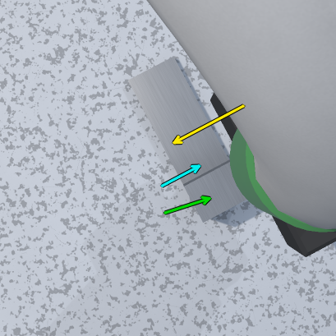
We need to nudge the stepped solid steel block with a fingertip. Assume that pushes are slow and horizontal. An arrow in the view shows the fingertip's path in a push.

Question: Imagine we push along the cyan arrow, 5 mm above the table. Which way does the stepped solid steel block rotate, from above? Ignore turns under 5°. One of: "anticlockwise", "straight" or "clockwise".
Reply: straight
